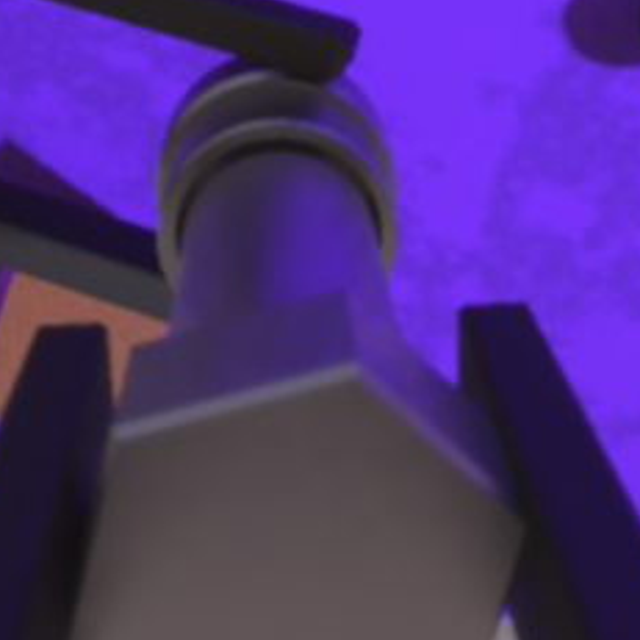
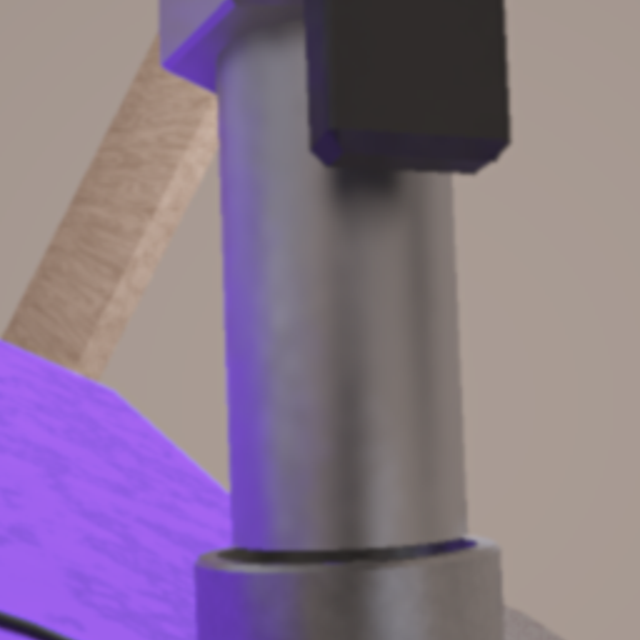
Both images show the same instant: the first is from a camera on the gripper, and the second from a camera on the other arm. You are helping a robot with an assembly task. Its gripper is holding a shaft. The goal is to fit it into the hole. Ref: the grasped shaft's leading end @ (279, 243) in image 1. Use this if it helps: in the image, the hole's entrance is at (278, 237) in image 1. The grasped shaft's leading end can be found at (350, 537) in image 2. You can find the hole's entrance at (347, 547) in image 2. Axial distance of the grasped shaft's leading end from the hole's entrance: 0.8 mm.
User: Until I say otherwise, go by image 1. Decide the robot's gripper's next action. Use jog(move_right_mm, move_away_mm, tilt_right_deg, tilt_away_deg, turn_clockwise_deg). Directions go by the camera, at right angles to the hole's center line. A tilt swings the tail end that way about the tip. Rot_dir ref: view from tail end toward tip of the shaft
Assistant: jog(0.0, -0.2, 0, 0, 0)
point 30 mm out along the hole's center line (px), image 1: (286, 404)
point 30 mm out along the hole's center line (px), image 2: (331, 165)
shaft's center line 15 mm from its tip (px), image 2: (342, 345)
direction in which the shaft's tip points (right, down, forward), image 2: [0.04, 1.00, -0.05]
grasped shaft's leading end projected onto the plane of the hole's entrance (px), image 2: (350, 547)
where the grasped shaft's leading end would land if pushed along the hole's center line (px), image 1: (279, 239)
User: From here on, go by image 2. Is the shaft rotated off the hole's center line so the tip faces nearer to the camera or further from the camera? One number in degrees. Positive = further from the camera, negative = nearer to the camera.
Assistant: 0
